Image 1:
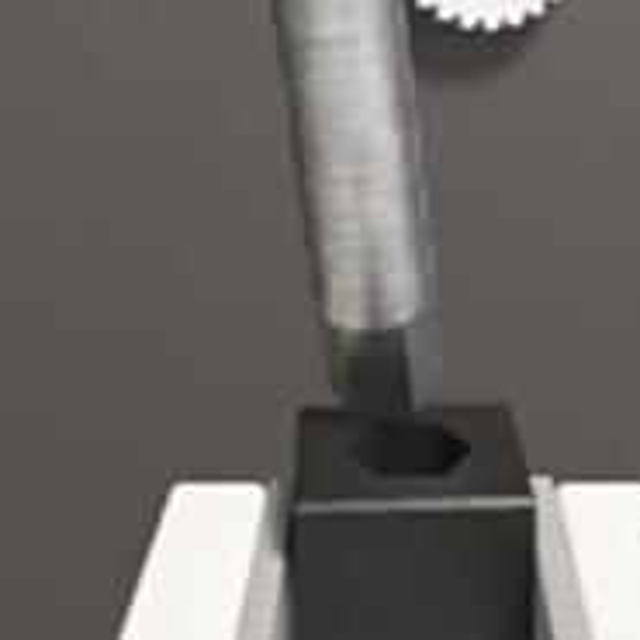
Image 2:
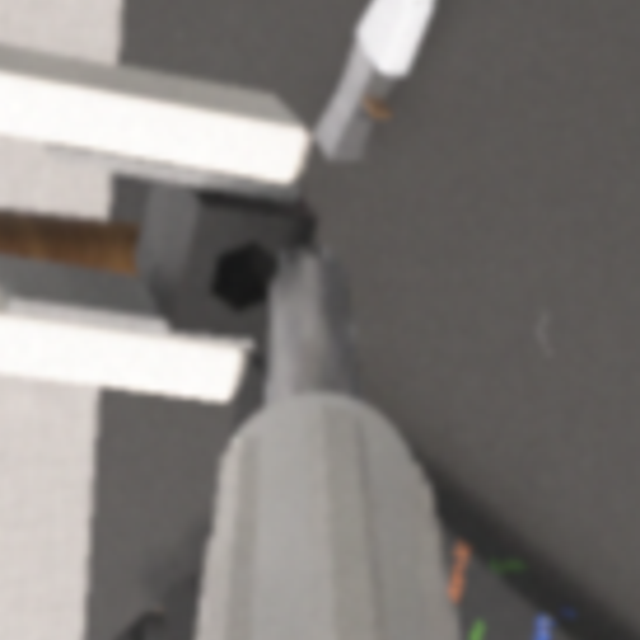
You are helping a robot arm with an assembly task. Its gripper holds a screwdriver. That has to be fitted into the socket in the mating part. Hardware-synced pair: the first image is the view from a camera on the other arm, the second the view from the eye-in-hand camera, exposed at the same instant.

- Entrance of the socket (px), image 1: (409, 449)
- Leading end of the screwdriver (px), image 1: (386, 385)
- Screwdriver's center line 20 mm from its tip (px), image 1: (360, 186)
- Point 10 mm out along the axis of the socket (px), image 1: (410, 324)
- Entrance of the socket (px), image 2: (245, 276)
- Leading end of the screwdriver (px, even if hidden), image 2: (310, 278)
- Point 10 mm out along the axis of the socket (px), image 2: (265, 309)
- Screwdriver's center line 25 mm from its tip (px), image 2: (311, 327)
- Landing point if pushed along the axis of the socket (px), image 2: (306, 273)
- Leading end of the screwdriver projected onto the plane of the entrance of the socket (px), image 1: (386, 403)

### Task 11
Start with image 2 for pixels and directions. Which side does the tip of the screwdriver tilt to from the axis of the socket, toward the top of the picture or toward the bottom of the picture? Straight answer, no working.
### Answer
Down

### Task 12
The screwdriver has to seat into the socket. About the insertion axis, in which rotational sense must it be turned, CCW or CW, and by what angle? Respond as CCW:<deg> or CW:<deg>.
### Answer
CCW:4.9

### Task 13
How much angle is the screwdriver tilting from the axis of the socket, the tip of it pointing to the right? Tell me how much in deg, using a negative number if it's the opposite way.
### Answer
15.8

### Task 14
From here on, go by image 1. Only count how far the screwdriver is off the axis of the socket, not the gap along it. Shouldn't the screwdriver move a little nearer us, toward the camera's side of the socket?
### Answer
Yes

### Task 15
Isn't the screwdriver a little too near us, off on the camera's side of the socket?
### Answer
No
